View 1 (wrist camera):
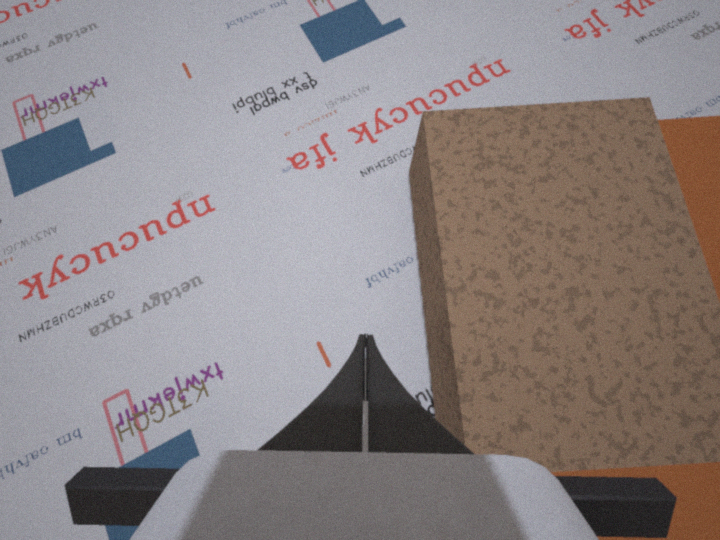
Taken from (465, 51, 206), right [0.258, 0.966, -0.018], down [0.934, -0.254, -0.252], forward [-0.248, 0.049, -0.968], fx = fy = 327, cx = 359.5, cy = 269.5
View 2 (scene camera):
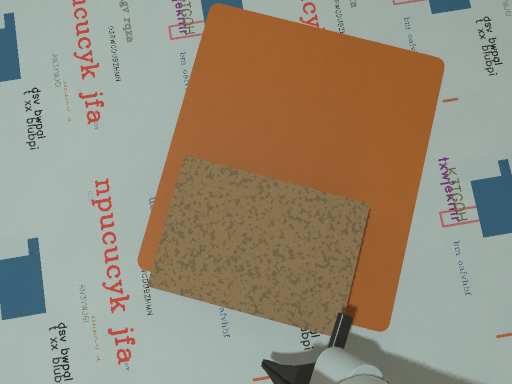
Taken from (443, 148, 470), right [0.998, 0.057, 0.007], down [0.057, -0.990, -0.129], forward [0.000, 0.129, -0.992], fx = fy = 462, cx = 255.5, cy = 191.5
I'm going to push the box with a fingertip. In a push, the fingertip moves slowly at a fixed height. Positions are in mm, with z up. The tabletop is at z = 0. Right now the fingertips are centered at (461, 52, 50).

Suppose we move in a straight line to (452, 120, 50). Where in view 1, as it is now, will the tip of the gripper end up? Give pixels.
(496, 289)

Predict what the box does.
It slides along with almost no turn.

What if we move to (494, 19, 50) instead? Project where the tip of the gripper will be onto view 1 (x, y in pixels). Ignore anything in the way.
(313, 441)

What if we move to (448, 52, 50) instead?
(358, 318)

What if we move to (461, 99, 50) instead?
(461, 319)
